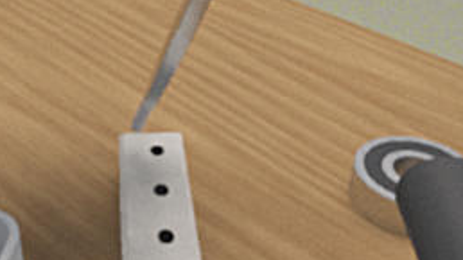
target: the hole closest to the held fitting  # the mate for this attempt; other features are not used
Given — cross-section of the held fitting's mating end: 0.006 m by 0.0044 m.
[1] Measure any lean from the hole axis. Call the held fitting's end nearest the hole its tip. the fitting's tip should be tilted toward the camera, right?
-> yes
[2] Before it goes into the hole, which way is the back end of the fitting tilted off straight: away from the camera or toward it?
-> The back end is tilted 4° toward the camera.
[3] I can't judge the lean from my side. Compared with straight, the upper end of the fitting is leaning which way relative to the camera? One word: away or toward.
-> toward
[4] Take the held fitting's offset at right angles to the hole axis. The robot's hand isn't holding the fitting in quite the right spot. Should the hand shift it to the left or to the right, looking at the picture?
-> It should shift it to the right.
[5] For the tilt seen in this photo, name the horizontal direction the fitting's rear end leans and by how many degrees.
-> Right, 21°
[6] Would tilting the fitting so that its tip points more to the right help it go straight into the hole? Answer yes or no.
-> yes
